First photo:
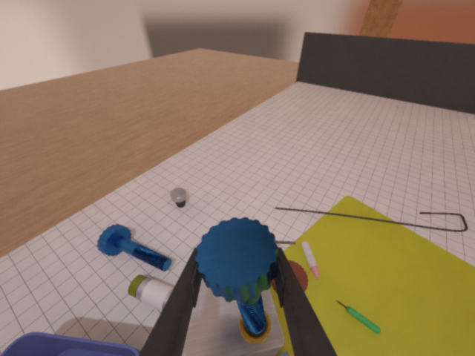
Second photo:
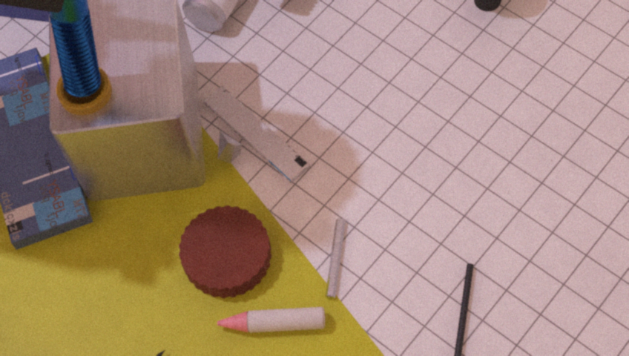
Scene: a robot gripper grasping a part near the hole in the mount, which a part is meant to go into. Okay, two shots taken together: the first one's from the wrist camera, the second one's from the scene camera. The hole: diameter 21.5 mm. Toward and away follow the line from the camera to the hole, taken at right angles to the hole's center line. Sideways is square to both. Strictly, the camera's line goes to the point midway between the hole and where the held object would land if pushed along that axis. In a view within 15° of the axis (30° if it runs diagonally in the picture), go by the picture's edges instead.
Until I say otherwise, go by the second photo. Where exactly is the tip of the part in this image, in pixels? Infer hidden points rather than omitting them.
(82, 83)

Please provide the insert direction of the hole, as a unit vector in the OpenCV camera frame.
[0.05, 0.46, 0.88]

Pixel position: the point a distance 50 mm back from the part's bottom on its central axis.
(70, 17)

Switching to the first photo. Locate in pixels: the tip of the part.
(255, 321)

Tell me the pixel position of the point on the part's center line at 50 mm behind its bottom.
(248, 296)

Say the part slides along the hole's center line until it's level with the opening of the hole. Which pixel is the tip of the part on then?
(255, 322)

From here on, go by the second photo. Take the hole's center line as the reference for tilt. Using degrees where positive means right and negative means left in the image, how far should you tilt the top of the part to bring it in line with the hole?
-9°

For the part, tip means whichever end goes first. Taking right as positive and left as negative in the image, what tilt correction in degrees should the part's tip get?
9°

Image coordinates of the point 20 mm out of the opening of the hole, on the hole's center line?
(72, 64)

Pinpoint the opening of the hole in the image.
(82, 85)

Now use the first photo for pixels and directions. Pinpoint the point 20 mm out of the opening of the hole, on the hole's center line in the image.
(256, 316)

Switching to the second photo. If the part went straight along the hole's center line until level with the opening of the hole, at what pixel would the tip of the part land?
(83, 85)

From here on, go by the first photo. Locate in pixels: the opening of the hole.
(255, 323)

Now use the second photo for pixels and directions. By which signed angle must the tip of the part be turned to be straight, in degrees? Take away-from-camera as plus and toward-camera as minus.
+5°

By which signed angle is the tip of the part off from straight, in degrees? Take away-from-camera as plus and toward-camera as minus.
-5°
